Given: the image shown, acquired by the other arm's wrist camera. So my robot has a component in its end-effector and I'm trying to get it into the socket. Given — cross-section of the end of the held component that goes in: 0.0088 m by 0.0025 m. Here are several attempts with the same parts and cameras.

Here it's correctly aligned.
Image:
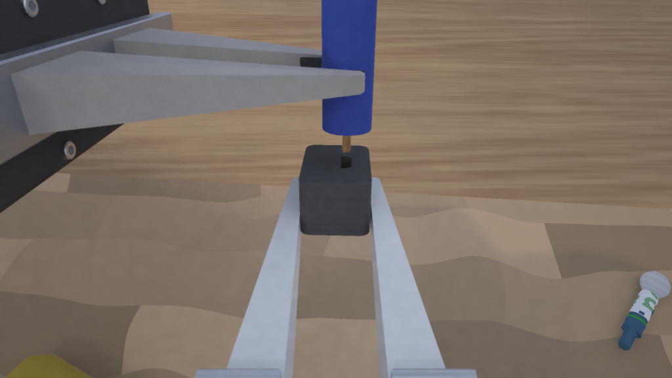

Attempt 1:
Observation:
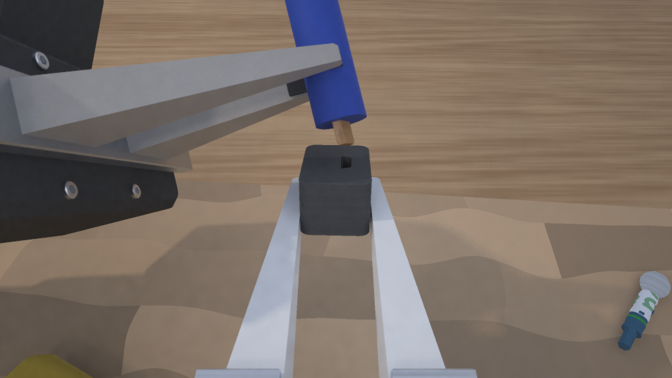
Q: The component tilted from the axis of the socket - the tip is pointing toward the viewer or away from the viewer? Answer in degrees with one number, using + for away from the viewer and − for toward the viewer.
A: -28.4
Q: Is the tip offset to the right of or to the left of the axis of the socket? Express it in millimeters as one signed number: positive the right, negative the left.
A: 0.2
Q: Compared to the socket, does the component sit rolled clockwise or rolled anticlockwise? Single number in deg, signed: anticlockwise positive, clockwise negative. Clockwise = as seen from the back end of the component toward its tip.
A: -19.6
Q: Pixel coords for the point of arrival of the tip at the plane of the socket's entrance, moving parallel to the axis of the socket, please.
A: [346, 167]
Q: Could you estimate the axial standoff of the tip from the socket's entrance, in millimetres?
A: 7.4 mm

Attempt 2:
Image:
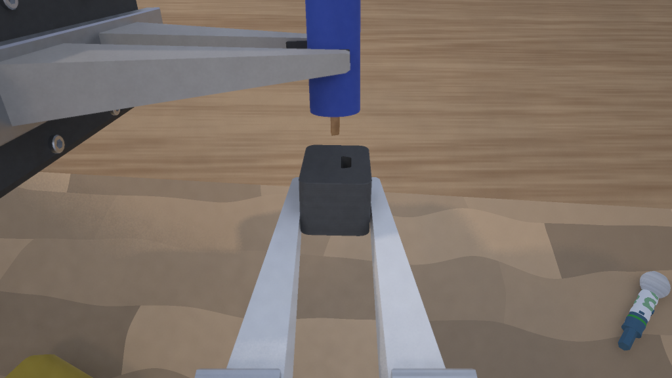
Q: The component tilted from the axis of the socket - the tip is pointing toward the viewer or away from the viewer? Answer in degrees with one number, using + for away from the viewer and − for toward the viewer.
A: -1.3
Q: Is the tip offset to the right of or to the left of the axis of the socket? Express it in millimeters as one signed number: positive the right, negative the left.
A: -3.4
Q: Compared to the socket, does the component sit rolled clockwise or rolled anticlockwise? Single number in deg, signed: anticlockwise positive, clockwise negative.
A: 0.0
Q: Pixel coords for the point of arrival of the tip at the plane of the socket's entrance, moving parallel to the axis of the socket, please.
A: [335, 162]
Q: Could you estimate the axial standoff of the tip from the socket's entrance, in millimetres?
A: 10.0 mm

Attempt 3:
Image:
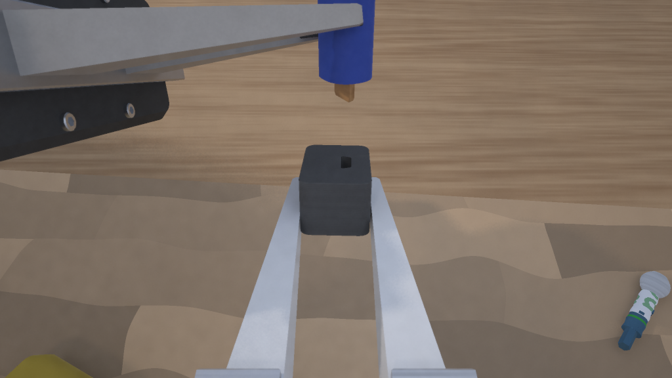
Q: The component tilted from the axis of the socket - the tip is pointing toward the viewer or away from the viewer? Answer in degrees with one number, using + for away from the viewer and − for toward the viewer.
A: 4.2
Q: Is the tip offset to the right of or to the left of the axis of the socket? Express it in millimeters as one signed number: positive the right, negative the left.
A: -0.8
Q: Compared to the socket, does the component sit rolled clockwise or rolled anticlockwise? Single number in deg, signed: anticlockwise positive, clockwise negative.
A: 31.9
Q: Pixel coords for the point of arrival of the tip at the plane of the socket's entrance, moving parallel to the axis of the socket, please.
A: [343, 154]
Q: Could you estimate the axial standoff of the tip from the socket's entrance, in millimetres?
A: 18.5 mm

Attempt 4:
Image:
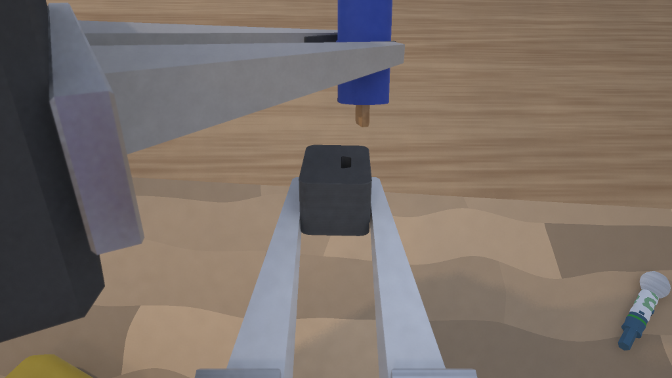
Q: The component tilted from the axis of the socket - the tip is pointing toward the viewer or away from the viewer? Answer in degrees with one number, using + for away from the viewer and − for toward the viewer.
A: -10.0
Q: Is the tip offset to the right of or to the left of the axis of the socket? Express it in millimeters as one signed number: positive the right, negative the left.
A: 4.6
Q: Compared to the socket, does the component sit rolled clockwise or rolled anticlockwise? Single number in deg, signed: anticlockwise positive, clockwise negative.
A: 12.0
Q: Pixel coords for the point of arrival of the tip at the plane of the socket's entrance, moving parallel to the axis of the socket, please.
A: [361, 161]
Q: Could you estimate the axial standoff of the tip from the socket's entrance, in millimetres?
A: 12.0 mm

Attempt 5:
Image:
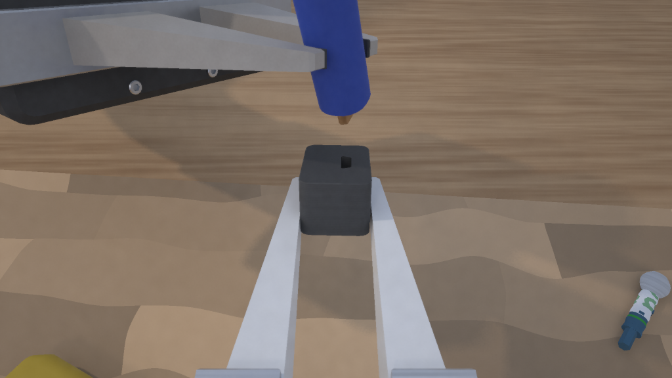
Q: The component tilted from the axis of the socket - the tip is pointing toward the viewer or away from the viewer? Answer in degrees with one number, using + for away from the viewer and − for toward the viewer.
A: 20.8
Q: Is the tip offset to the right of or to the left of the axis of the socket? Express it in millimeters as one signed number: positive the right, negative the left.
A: 0.4
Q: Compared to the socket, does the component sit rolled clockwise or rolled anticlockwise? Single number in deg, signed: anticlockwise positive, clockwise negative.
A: -23.1
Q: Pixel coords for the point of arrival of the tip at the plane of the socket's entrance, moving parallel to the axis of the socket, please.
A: [347, 156]
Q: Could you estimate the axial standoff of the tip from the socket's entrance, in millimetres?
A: 13.0 mm

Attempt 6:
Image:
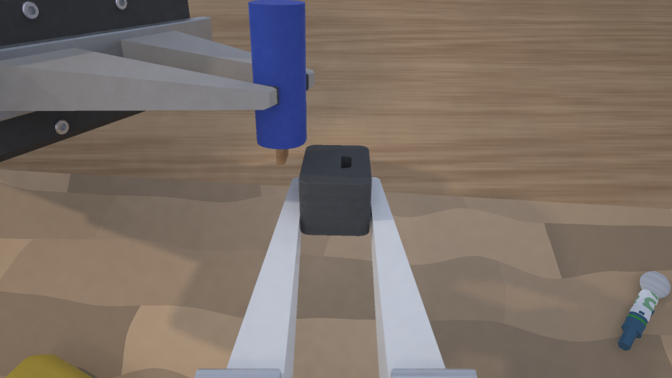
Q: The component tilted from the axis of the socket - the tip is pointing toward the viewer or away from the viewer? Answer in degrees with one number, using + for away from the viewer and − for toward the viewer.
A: 0.1
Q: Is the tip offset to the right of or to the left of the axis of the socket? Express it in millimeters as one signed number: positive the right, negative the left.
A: -19.6
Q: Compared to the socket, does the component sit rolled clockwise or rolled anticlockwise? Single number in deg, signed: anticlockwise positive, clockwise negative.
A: -2.5
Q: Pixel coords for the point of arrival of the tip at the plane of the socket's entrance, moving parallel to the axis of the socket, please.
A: [283, 161]
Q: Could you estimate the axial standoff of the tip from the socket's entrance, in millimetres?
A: 0.5 mm

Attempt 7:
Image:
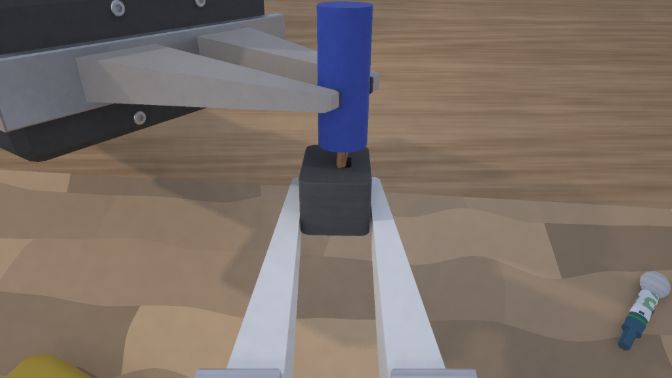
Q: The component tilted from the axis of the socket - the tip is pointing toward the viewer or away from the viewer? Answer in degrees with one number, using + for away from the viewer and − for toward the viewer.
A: 1.0
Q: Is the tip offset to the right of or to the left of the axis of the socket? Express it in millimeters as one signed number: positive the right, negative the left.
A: -1.1
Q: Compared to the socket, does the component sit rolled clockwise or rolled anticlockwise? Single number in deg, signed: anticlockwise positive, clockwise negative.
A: -4.9
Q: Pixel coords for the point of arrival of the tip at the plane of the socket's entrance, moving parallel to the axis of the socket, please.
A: [342, 163]
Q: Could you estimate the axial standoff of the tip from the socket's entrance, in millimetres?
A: 0.2 mm
